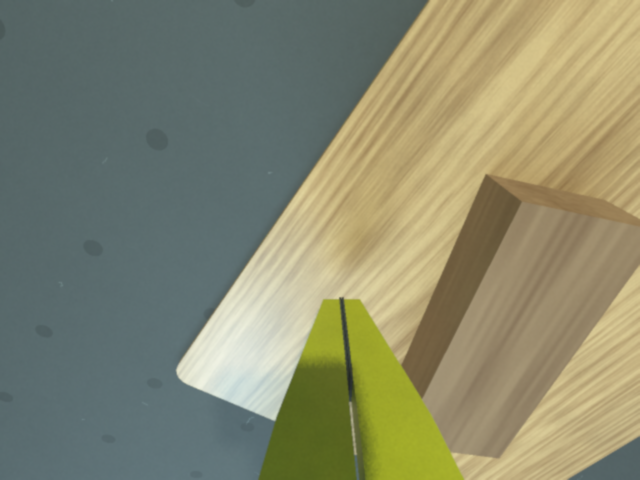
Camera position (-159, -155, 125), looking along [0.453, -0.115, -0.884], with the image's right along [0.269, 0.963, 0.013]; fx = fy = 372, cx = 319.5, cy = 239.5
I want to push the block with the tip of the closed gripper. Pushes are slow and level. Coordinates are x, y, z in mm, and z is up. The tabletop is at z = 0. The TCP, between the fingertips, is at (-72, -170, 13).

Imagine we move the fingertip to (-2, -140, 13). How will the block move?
It slides, and turns counterclockwise by about 25° (seen from above).
